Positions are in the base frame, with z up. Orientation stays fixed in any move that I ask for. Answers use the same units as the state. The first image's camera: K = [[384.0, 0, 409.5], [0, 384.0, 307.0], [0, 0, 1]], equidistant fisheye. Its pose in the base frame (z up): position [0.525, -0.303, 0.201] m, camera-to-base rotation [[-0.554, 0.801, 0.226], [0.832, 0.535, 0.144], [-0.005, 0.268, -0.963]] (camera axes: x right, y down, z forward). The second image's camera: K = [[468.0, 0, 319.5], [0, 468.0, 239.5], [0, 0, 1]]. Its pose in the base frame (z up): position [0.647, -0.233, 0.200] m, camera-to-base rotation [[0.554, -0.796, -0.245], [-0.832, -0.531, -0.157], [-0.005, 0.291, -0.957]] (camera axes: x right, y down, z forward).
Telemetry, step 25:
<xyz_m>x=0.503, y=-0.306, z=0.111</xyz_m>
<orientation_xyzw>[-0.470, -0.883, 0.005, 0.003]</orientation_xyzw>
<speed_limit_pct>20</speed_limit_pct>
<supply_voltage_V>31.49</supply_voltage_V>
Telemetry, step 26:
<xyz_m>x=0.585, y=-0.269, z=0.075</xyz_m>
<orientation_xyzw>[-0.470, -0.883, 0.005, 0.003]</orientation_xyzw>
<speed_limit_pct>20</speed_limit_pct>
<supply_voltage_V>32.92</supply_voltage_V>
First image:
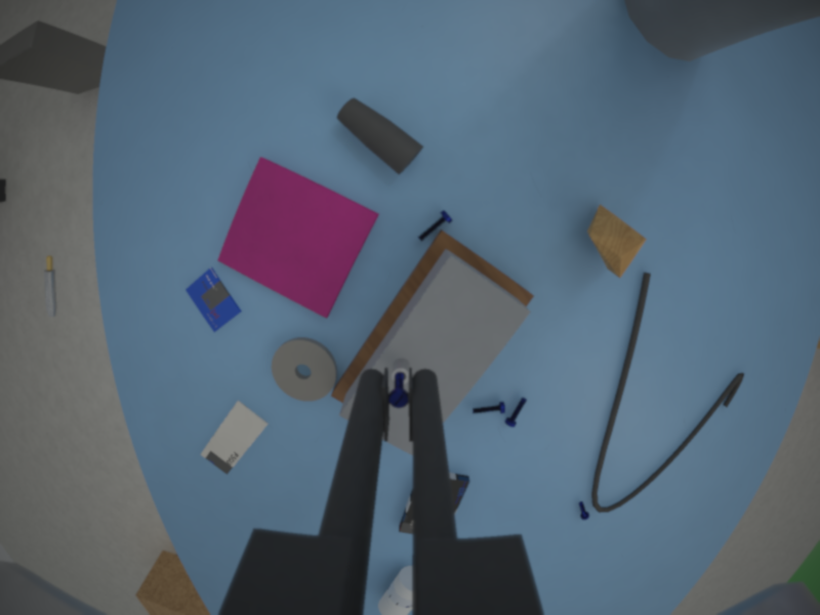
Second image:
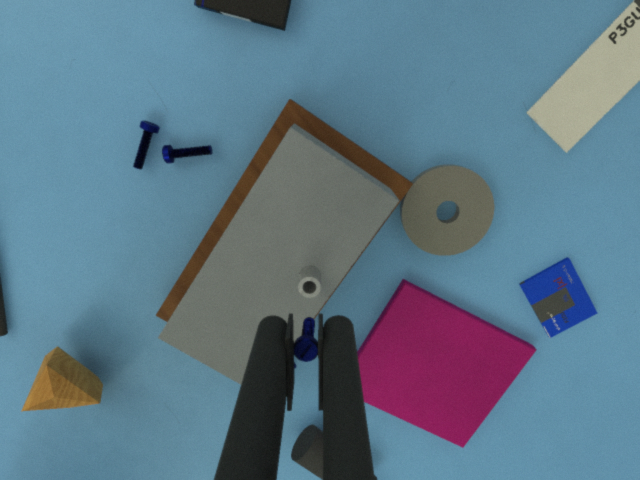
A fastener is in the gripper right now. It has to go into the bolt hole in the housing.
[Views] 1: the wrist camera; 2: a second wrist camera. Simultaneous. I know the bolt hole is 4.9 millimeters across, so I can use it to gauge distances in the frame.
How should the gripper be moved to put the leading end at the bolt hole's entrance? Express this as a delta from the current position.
x=0.006, y=0.004, z=-0.013

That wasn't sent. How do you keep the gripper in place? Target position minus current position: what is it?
x=0.000, y=0.000, z=0.000
